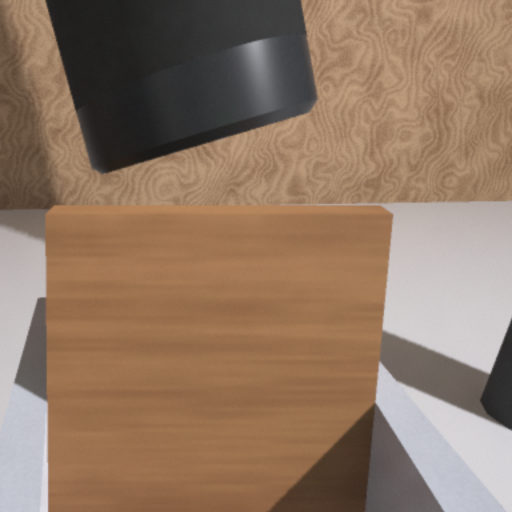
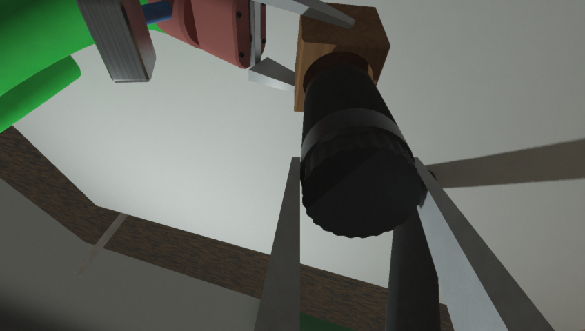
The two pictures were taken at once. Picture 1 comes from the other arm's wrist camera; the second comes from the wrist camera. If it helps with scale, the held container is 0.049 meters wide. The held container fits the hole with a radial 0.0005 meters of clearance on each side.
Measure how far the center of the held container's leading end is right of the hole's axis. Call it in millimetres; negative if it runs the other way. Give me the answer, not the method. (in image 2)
0.0
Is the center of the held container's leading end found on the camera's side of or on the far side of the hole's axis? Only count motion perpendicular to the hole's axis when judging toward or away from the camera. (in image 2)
far side
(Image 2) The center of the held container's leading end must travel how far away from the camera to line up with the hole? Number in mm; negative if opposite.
-2.4
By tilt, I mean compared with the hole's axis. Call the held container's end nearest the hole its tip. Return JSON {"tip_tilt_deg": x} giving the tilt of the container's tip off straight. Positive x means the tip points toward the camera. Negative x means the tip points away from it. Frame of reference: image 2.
{"tip_tilt_deg": -17}
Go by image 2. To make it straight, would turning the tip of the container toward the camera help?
Yes
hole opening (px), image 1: (189, 208)
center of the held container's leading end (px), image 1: (200, 145)
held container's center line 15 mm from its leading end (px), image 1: (184, 74)
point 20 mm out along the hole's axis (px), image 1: (192, 114)
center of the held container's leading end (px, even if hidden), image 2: (339, 98)
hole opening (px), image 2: (337, 83)
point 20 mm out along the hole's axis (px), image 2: (340, 101)
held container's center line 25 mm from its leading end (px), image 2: (342, 113)
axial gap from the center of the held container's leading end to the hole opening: 13.8 mm
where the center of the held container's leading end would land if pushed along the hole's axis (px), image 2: (338, 86)
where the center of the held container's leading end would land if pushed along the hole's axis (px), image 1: (198, 208)
